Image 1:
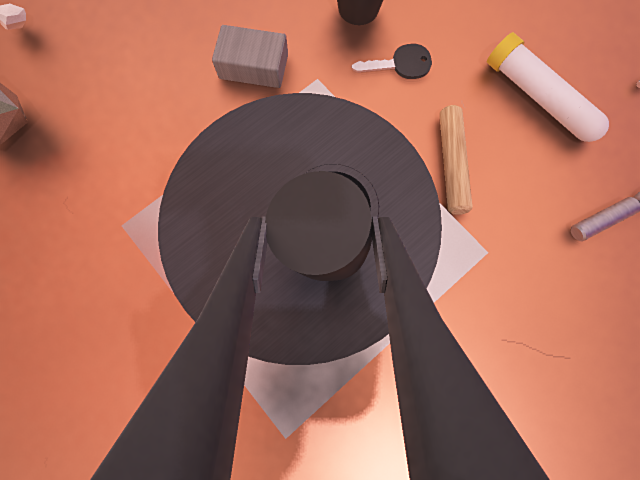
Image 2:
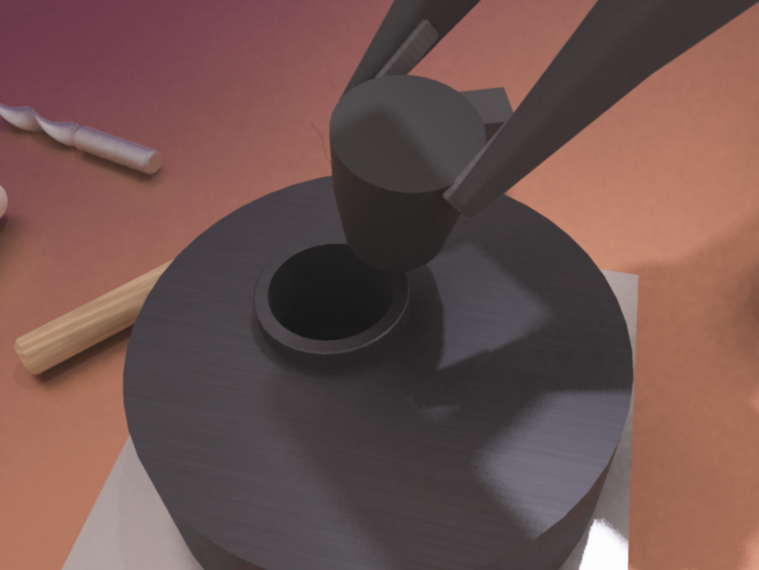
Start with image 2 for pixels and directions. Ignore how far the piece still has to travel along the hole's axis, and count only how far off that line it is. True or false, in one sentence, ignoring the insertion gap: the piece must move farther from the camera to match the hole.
False, it must not move farther from the camera.
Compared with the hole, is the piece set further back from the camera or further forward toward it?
Further back
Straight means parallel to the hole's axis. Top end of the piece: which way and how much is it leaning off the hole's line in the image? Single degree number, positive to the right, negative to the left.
5°
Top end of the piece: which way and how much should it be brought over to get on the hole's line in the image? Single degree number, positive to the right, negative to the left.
-5°
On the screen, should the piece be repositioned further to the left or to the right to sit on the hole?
It should be repositioned further to the left.
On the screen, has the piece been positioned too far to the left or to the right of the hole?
It has been positioned too far to the right.
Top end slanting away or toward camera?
toward
